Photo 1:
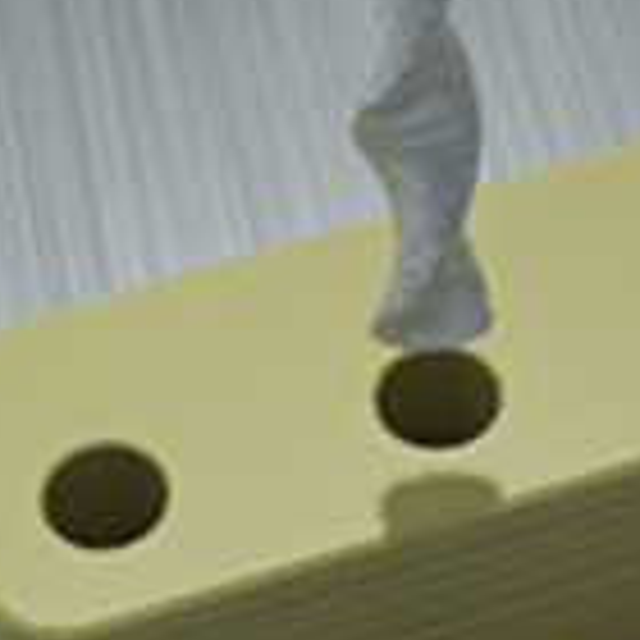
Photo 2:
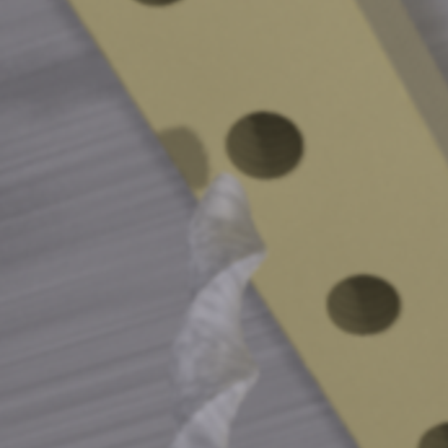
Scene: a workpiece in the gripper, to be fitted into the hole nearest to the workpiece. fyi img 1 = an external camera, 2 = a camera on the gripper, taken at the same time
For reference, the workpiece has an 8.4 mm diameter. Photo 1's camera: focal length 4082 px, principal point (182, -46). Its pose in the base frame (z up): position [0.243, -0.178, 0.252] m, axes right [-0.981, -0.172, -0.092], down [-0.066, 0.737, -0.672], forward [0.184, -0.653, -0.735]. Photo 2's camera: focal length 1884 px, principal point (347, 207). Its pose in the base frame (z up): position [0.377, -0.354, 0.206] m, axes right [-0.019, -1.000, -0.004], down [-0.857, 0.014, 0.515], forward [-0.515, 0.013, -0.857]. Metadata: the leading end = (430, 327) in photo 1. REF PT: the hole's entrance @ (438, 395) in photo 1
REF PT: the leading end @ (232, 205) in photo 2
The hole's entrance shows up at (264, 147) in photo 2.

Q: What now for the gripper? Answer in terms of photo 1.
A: Move the workpiece 3.0 mm away from the viewer. Then push it straight in.
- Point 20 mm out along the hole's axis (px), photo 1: (424, 214)
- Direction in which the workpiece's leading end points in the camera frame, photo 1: [0.09, 0.67, 0.73]
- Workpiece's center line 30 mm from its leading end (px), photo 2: (213, 374)
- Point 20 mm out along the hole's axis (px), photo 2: (256, 243)
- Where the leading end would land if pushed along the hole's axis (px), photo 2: (238, 151)
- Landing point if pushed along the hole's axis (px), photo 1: (438, 431)
